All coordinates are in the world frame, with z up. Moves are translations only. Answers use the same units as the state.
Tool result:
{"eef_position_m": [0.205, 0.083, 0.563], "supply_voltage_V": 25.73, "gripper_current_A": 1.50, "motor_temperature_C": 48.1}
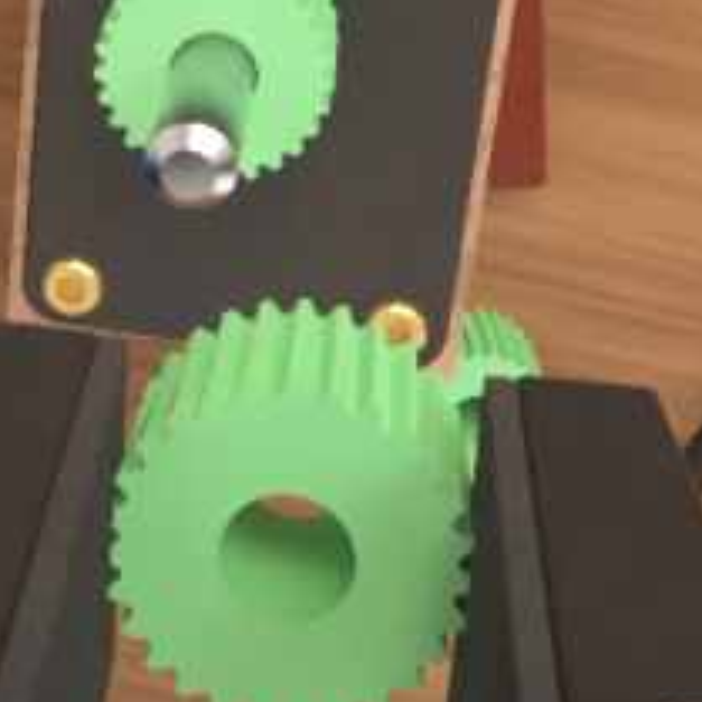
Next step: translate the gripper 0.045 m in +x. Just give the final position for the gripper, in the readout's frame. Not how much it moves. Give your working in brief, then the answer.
Now at [0.205, 0.083, 0.563]
Move by [0.045, 0.000, 0.000]
x: 0.205 + 0.045 = 0.250
y: 0.083 + 0.000 = 0.083
z: 0.563 + 0.000 = 0.563
Final answer: [0.250, 0.083, 0.563]
